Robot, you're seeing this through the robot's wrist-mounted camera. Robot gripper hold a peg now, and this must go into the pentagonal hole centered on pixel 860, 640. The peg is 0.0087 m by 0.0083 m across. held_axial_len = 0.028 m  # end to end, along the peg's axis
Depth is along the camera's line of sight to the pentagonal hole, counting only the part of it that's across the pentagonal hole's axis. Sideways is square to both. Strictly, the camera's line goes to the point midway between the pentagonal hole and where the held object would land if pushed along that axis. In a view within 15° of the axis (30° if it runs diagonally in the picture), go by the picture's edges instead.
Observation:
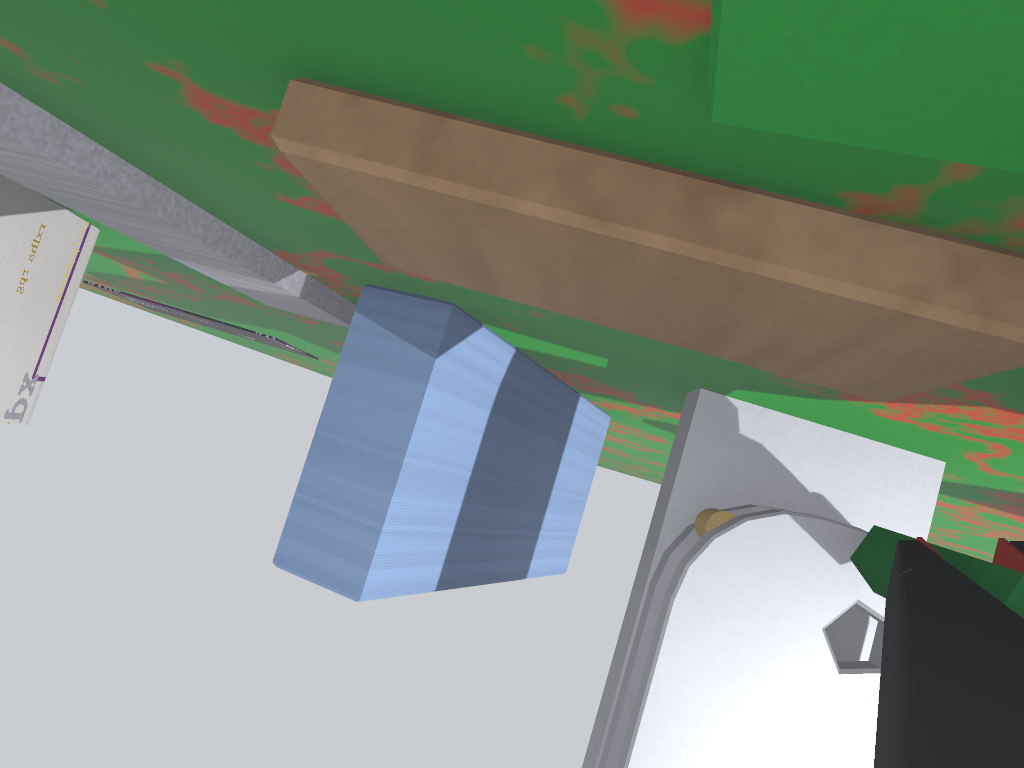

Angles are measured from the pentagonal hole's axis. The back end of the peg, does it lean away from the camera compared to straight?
Yes

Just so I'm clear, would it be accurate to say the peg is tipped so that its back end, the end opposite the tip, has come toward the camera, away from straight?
No

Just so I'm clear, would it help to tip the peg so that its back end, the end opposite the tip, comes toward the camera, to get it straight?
Yes

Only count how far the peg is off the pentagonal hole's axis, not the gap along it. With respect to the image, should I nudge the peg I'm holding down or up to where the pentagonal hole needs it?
down

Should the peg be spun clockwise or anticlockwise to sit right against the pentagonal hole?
clockwise

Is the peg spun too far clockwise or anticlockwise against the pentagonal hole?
anticlockwise

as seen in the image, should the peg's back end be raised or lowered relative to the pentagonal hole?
it should be raised.

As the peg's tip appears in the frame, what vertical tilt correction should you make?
Tip tilted down
